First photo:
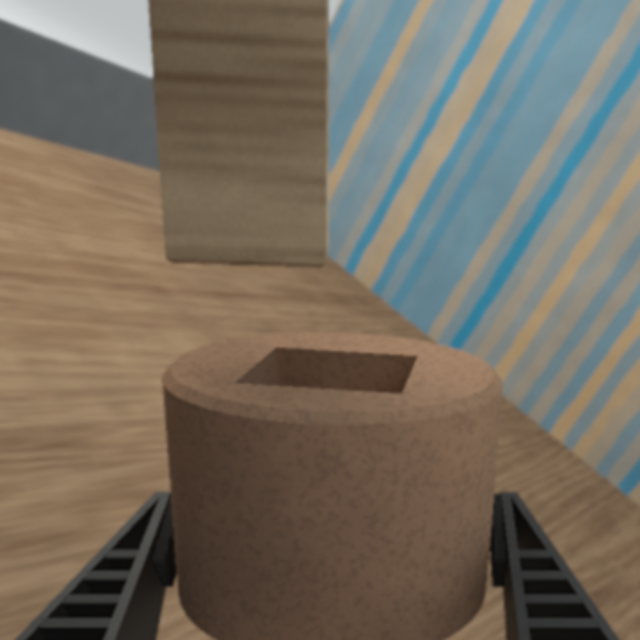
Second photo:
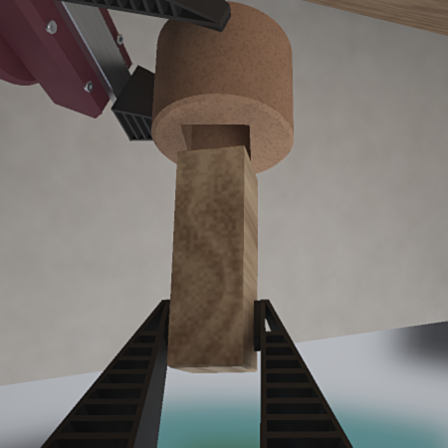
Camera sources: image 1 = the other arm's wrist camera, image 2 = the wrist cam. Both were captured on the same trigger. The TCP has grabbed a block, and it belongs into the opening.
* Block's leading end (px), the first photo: [254, 256]
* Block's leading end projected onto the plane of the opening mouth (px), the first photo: [257, 360]
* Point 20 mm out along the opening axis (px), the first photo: [333, 246]
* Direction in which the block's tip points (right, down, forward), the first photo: [-0.04, 0.93, 0.37]
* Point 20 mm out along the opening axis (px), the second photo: [217, 188]
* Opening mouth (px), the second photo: [218, 144]
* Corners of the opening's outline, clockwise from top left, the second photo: [180, 124], [249, 124], [251, 161], [190, 161]
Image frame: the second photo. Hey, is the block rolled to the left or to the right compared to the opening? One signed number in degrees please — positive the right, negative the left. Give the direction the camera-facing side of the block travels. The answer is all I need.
-10.2
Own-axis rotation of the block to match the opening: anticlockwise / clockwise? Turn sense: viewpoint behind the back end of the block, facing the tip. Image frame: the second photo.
Clockwise
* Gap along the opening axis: 17 mm
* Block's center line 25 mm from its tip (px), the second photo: [218, 227]
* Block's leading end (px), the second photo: [219, 164]
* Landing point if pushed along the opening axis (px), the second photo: [220, 123]
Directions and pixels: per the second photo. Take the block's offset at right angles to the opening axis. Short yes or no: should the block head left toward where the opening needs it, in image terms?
Yes
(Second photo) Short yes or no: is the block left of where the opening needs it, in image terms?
No
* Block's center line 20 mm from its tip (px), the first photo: [250, 125]
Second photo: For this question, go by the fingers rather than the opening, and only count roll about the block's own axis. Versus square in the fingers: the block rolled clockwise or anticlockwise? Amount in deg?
Anticlockwise, 10.2°
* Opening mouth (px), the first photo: [333, 368]
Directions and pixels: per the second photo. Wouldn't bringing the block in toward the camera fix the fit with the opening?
No
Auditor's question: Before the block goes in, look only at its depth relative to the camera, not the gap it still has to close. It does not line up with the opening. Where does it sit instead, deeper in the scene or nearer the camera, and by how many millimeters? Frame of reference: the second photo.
Nearer the camera, 14 mm
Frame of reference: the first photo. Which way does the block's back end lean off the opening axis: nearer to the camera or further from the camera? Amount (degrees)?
Further, 0.1°
